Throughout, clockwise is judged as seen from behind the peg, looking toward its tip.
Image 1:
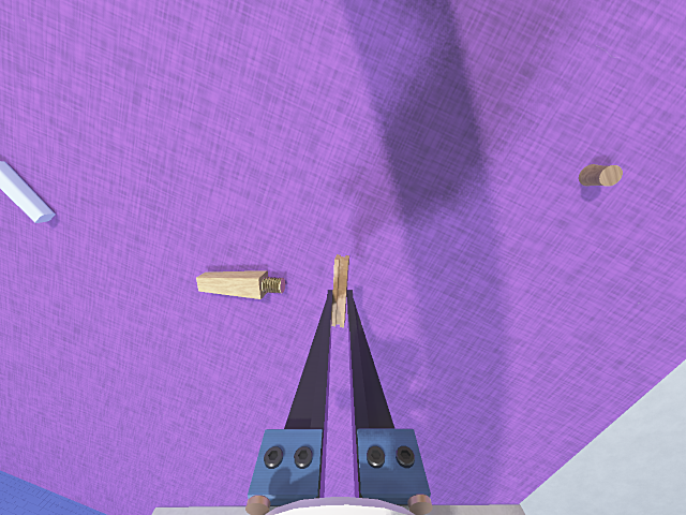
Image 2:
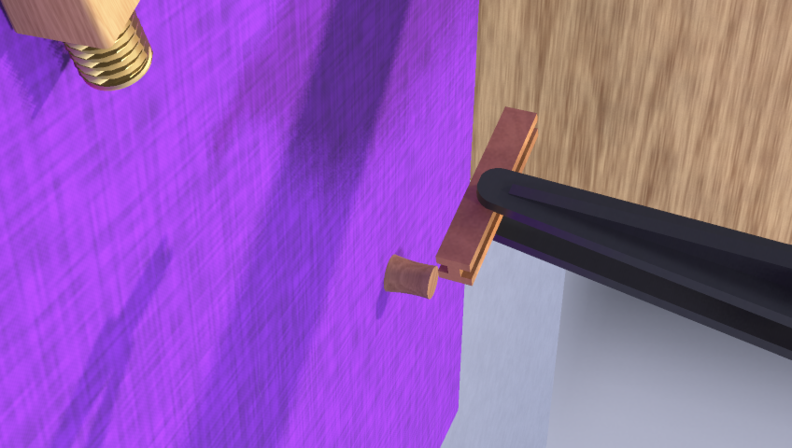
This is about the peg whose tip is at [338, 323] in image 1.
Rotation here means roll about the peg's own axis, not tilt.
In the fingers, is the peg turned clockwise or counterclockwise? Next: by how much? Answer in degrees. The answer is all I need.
Clockwise, 8°
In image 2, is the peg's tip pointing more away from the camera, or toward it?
Toward
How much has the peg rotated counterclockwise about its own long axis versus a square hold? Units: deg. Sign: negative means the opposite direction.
-8
